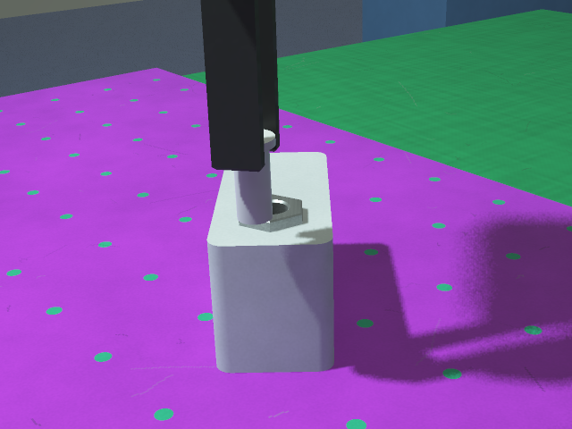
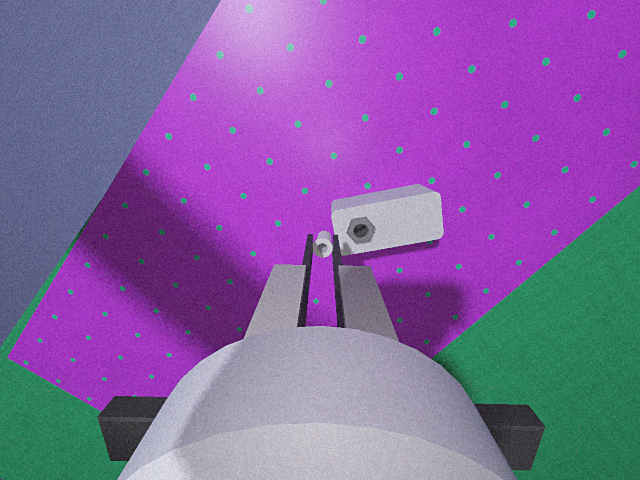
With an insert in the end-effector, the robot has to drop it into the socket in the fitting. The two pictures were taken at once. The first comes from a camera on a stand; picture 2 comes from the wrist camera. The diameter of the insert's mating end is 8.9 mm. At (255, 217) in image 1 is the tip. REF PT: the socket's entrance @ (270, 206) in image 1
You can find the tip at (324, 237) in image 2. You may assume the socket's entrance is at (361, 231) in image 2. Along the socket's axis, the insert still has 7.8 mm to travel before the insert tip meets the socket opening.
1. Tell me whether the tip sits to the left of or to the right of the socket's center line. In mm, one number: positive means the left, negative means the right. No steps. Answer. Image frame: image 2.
25
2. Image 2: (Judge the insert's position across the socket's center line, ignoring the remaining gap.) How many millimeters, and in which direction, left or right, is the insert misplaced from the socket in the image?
25 mm, left
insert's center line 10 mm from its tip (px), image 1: (252, 179)
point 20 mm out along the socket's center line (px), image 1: (267, 138)
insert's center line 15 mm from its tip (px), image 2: (323, 244)
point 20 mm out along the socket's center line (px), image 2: (364, 240)
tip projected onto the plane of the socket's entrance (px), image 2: (324, 233)
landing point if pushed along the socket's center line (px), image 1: (256, 245)
